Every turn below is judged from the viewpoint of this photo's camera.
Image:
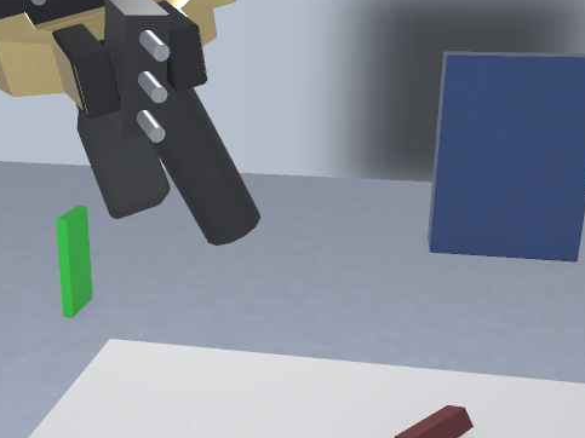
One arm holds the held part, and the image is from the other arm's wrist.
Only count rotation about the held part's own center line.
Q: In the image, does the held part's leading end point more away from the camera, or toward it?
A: toward

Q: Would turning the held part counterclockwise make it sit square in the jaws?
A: yes

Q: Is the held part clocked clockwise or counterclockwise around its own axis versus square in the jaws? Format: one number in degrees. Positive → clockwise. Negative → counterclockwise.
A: 14.1
